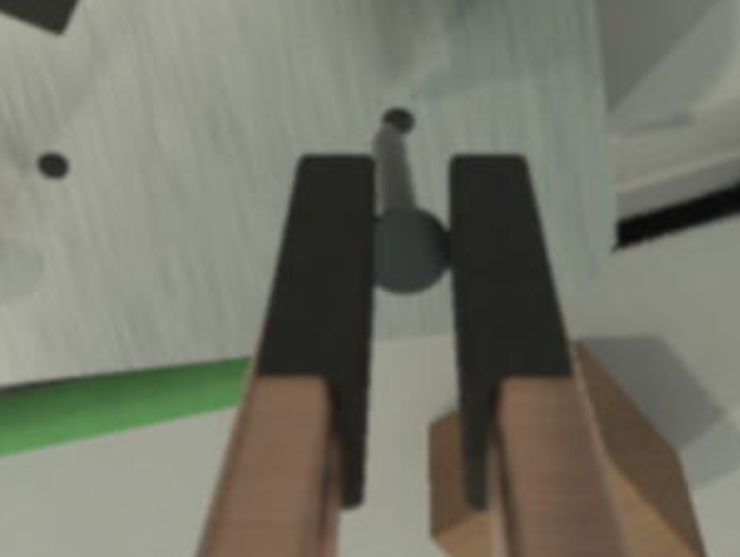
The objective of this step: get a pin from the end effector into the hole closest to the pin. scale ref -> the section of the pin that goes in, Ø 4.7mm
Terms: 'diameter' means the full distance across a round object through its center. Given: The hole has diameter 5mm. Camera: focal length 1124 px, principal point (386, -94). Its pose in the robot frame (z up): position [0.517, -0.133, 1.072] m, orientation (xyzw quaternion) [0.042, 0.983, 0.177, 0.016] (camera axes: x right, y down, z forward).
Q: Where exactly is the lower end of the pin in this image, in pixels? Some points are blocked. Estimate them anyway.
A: (385, 124)

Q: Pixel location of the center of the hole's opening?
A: (398, 121)

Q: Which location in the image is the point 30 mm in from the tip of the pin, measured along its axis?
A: (401, 223)

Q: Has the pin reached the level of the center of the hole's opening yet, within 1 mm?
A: No

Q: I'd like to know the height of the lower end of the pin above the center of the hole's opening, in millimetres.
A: 6 mm

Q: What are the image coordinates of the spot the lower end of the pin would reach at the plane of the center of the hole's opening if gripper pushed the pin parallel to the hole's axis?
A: (386, 103)

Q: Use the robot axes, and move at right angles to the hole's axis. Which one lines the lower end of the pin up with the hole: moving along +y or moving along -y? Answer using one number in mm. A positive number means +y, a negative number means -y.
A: 3

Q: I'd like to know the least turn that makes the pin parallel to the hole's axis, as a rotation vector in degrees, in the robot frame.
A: [-9, 5, 0]

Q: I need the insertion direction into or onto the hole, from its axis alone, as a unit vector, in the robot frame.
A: [0.00, 0.00, -1.00]

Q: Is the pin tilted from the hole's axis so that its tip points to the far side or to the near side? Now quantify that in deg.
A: Far side, 9 deg

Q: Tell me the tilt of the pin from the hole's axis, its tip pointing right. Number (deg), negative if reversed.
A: -4

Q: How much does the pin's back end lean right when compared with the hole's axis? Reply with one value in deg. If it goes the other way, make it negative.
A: 4

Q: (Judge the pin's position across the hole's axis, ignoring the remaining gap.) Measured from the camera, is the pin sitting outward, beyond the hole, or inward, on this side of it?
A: Inward

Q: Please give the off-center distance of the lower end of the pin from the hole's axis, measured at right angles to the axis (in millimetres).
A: 4 mm

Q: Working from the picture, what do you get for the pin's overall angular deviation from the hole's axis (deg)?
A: 10 deg
